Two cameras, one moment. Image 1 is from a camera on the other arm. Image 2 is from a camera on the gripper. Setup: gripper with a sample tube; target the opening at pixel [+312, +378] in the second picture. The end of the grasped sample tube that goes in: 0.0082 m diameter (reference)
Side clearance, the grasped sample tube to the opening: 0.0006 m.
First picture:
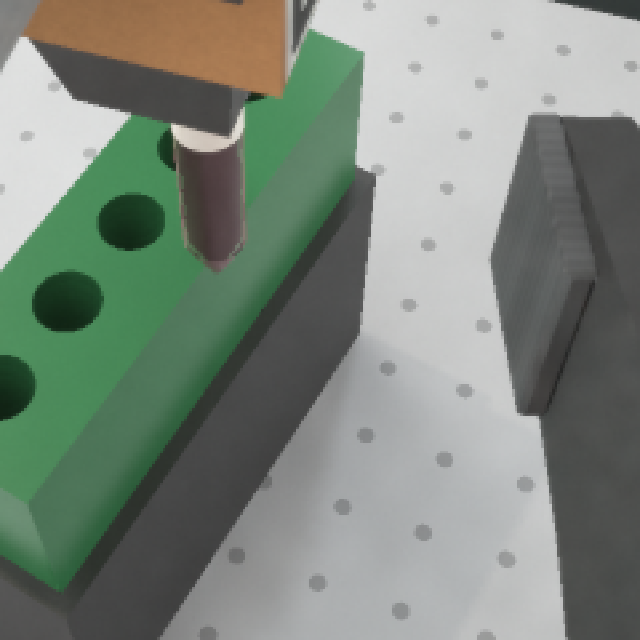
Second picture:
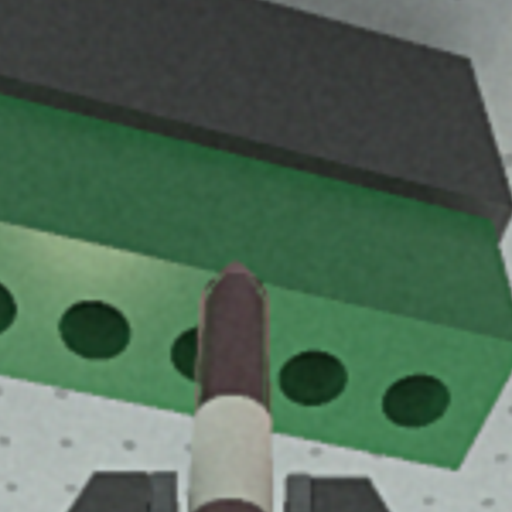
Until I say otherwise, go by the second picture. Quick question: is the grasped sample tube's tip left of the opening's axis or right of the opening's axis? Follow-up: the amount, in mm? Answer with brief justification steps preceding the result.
Tip at (235, 268), opening at (312, 378)
Gap along the axis ≈ 0.6 mm
Pushed straight in, it lands at (235, 265)
Its miss has a component of 74.5 px left
Scale that way ≈ 7.7 px/mm
Offset = 74.5 / 7.7 = 9.7 mm
=> Left, 9.7 mm

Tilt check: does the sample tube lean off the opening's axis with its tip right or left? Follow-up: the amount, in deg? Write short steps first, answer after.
Tip at (235, 268)
30 mm back along its center line: (232, 425)
If it were straight, that would be at (232, 425)
The difference has a component of 0.0 px right
At about 9.48 px/mm, that's 0.0 / 9.48 = 0.0 mm
Its tail end leans asin(0.0 / 30) = 0° that way
=> 0 deg

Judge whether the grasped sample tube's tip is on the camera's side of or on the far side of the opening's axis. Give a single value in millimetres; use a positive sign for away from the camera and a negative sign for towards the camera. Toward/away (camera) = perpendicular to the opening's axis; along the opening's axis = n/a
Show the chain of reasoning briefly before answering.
The second picture: tip at (235, 268), opening at (312, 378)
The first picture: tip at (216, 266), opening at (67, 301)
Let g be the gap along the axis, d the offset away from the second picture's camera, and s the offset to the right in the second picture
s ≈ -9.7 mm
In the second picture it looks -14.1 mm out along the axis: 0.61 g + 0.79 d + 0.04 s = -14.1
In the first picture it looks 20.3 mm across the axis (right is positive): -0.86 d - 0.5 s = 20.3
Solving: g = 0.8 mm, d = -18.0 mm
=> -18.0

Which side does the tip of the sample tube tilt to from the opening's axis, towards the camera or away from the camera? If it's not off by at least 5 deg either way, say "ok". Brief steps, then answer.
If it were straight, the sample tube would be seen about 32° from end-on
It's seen about 32° from end-on
Its tail end leans 32 - 32 = 0°
=> ok
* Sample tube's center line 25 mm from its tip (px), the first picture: (209, 151)
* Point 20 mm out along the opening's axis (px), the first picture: (46, 214)
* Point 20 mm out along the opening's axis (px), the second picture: (318, 479)
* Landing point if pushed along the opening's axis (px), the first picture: (217, 268)
